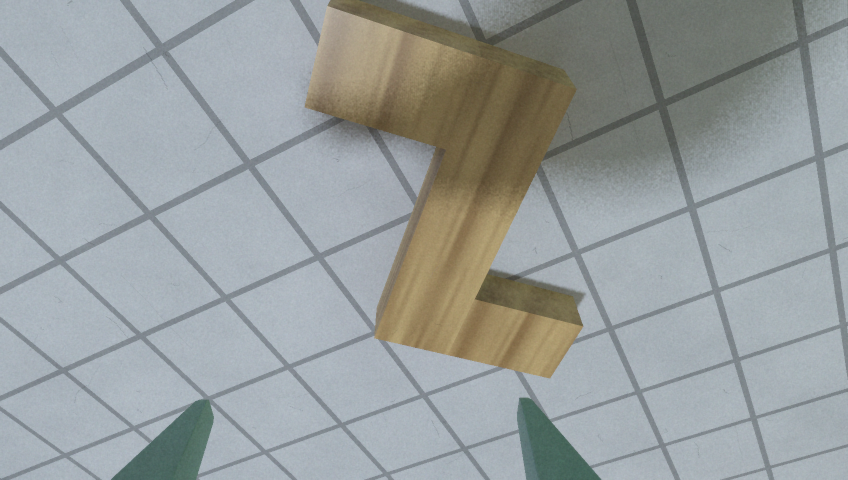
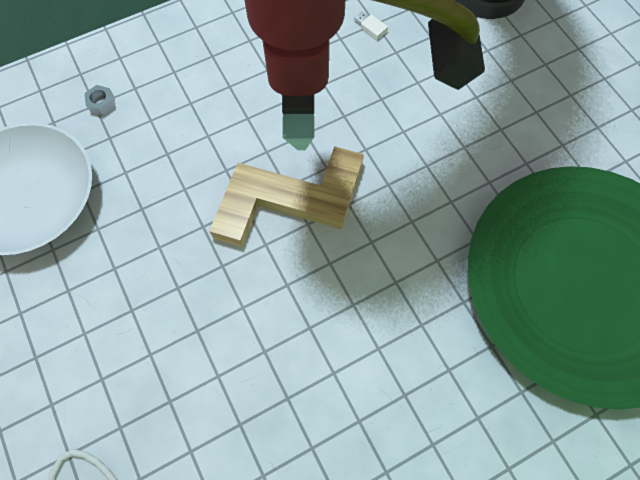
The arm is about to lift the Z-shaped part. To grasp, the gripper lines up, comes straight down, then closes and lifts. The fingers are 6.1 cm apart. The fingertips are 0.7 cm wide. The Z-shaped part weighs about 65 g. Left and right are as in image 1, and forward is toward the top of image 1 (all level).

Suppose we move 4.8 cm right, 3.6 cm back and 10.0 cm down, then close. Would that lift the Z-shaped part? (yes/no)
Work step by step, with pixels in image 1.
Open fingertips: [435, 258] and [596, 257]
Their height above the table: 0.4 cm
Way in: a finger hits the Z-shaped part at [431, 274].
Answer: no
